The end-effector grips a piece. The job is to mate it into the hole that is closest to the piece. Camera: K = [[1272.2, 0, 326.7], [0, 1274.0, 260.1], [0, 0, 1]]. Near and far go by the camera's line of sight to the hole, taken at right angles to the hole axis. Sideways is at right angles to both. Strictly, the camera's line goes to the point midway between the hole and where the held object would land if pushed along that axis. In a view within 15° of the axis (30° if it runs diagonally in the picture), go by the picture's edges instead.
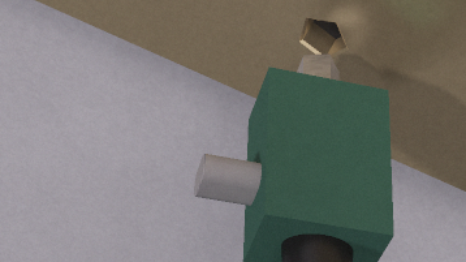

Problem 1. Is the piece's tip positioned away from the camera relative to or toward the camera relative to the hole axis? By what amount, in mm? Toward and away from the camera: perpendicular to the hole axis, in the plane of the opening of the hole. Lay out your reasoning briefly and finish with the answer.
Tip at (317, 66), hole at (323, 38)
Gap along the axis ≈ 2.7 mm
Pushed straight in, it lands at (326, 51)
Its miss has a component of 9.5 px away from the camera
Scale that way ≈ 6.46 px/mm
Offset = 9.5 / 6.46 = 1.5 mm
Answer: Away, 1.5 mm

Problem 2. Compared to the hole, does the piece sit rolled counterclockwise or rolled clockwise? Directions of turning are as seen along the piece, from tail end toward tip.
Clockwise

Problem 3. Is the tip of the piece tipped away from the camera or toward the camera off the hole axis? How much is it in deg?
Toward, 1°

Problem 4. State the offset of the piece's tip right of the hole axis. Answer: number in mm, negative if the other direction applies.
1.0

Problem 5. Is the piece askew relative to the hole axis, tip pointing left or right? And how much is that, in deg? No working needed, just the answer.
Left, 22°

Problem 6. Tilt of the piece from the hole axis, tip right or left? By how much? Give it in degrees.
Left, 22°

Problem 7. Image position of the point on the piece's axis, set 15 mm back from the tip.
(317, 172)

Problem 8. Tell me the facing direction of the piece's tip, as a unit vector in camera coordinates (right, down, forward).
[0.00, -0.84, 0.54]
